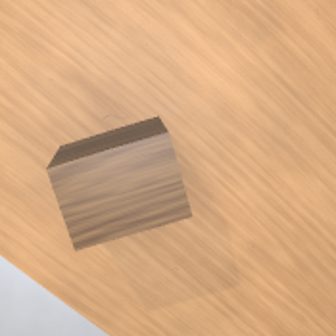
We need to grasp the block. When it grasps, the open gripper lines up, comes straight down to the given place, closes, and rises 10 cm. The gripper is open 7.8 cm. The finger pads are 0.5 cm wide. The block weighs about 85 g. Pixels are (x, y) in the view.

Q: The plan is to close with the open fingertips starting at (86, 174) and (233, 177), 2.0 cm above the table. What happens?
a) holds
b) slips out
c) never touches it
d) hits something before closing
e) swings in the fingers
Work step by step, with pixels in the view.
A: Way in: a finger hits the block at (81, 199).
Answer: d
